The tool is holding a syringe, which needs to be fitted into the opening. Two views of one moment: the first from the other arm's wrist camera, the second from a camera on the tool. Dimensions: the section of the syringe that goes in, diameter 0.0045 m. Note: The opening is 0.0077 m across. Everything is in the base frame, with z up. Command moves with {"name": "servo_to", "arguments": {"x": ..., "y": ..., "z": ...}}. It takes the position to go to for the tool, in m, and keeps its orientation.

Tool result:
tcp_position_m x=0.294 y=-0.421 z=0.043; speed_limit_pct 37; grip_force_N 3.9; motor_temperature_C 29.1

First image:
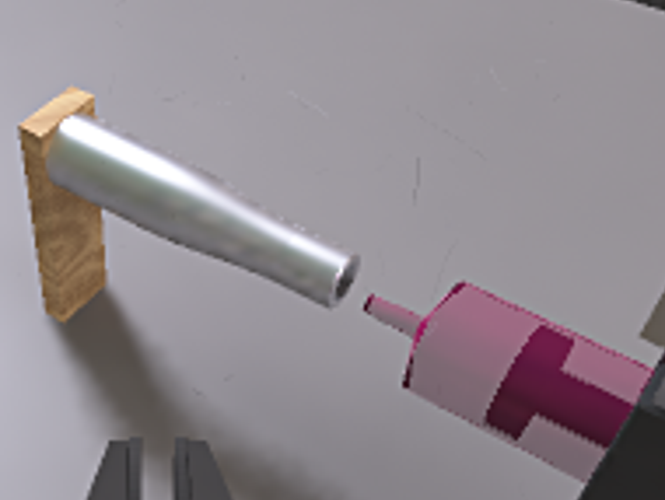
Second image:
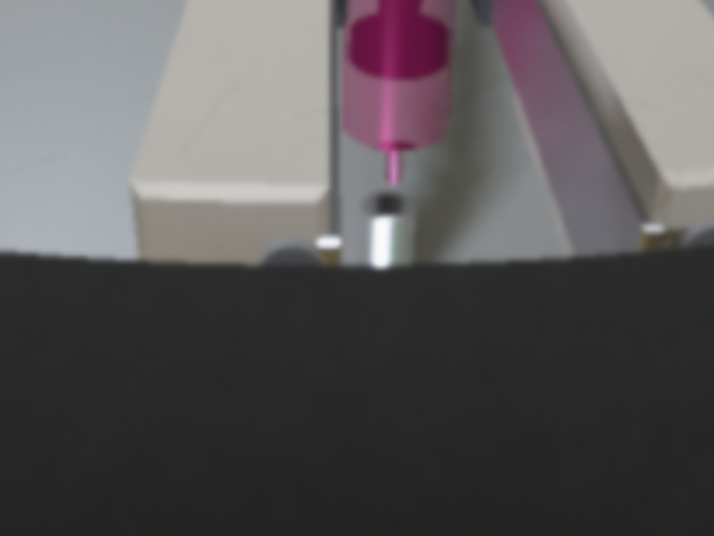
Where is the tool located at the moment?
x=0.294 y=-0.421 z=0.043
